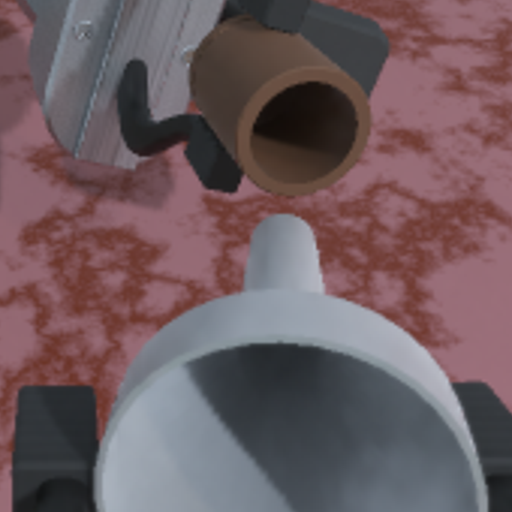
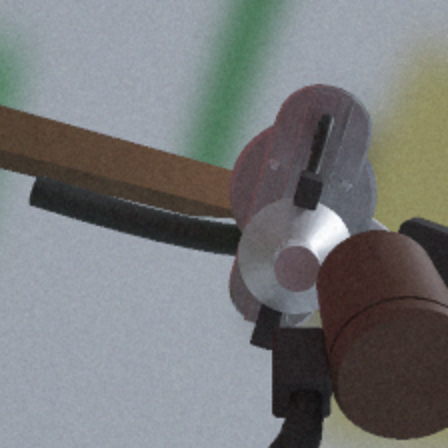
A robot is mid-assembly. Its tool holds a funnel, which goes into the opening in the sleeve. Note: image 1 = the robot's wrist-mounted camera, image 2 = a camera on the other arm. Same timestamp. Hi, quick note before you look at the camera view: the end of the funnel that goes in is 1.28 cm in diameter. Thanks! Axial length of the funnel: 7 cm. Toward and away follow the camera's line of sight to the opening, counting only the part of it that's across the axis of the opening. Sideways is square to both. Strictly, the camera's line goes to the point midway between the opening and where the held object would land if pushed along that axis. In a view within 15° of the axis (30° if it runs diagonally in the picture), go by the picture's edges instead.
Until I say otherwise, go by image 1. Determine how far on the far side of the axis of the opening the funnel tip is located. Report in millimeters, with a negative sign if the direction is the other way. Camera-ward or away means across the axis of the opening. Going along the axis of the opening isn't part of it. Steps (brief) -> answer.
Tip at [282, 243], opening at [304, 134]
Gap along the axis ≈ 11.6 mm
Pushed straight in, it lands at [260, 210]
Its miss has a component of 34.4 px to the far side
Scale that way ≈ 4.96 px/mm
Offset = 34.4 / 4.96 = 6.9 mm
Answer: +6.9
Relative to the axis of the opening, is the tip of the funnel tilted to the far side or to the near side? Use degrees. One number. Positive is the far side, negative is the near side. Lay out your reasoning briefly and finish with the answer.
Tip at [282, 243]
50 mm back along its center line: [282, 400]
If it were straight, that would be at [427, 453]
The difference has a component of 102.7 px to the near side
At about 6.41 px/mm, that's 102.7 / 6.41 = 16.0 mm
Its back end leans asin(16.0 / 50) = 19° that way, so its tip points to the far side
Answer: +19
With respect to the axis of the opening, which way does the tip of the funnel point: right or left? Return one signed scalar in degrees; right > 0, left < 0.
+10
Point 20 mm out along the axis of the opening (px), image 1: [352, 186]
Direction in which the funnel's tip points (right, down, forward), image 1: [0.21, -0.31, 0.93]
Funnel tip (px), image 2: [297, 268]
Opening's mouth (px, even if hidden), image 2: [375, 284]
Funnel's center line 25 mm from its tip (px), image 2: [296, 262]
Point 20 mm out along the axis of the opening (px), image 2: [361, 244]
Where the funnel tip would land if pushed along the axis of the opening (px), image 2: [299, 293]
